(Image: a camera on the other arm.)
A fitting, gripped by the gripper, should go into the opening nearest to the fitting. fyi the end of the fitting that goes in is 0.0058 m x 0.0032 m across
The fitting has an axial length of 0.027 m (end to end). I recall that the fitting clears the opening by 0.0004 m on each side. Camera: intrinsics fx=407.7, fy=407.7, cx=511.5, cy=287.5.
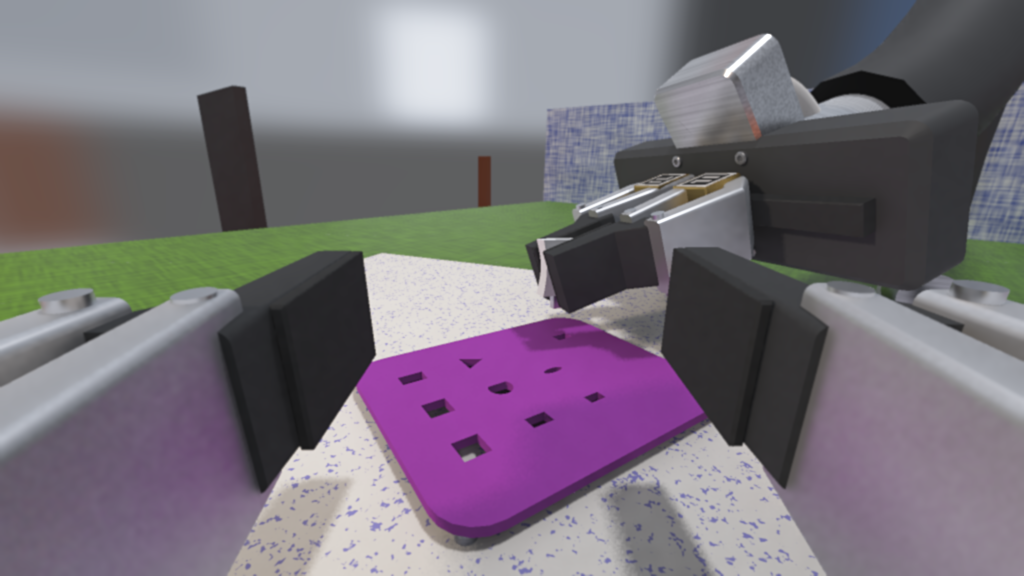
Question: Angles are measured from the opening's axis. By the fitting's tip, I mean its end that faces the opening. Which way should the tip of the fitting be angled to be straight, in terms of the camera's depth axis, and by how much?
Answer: Away from the camera, 6.4°

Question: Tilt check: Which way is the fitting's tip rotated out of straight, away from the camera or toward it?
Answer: The tip is rotated 6.4° toward the camera.

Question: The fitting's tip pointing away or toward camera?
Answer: toward

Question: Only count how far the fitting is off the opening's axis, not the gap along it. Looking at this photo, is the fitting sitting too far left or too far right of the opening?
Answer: It's sitting too far left.

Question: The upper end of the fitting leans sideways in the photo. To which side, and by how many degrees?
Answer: Left, 2.1°
